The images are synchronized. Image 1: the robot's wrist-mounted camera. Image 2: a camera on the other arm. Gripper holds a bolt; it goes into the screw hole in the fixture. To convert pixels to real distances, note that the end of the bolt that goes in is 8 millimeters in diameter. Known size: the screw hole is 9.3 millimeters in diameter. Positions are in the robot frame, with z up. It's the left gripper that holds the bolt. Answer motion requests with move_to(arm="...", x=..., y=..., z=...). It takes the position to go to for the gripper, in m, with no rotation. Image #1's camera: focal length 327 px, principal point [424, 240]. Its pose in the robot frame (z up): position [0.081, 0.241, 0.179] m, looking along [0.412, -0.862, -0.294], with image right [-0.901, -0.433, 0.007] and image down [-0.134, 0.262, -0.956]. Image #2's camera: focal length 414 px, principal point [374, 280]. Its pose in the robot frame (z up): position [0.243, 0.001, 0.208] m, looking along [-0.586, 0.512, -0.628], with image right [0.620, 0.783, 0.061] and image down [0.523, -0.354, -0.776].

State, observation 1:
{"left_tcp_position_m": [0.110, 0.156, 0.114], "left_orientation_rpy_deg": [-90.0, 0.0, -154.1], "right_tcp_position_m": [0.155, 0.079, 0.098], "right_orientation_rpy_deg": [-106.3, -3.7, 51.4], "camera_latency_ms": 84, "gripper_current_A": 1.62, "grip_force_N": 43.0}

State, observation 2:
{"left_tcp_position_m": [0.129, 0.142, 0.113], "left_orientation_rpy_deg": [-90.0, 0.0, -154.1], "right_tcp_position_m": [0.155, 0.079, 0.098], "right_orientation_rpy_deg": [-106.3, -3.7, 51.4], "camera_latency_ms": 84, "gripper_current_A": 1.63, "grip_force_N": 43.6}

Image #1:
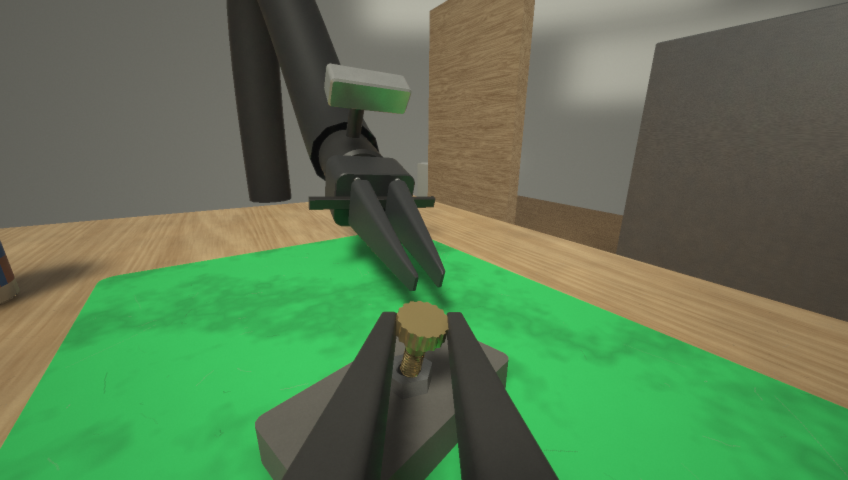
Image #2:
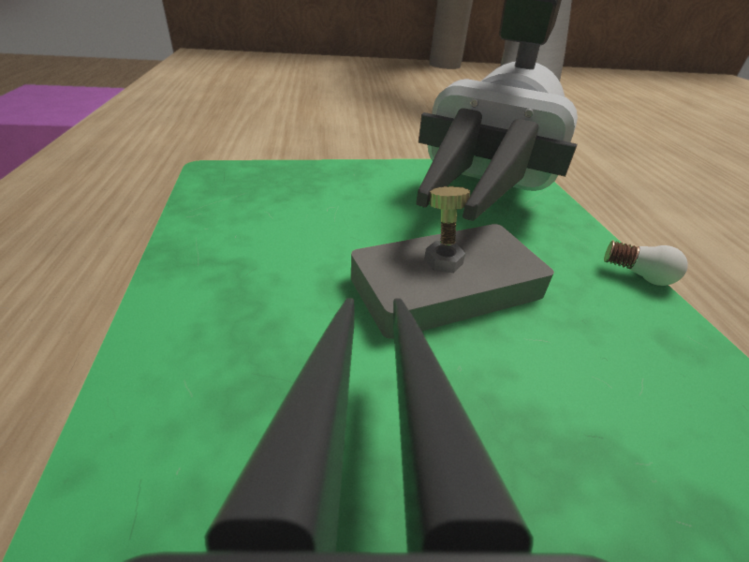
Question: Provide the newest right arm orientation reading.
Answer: [-106.3, -3.7, 51.4]

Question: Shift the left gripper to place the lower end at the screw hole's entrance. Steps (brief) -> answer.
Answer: Now at [0.129, 0.142, 0.113]
Move by [0.002, -0.004, -0.002]
x: 0.129 + 0.002 = 0.131
y: 0.142 - 0.004 = 0.138
z: 0.113 - 0.002 = 0.111
=> move_to(arm="left", x=0.131, y=0.138, z=0.111)
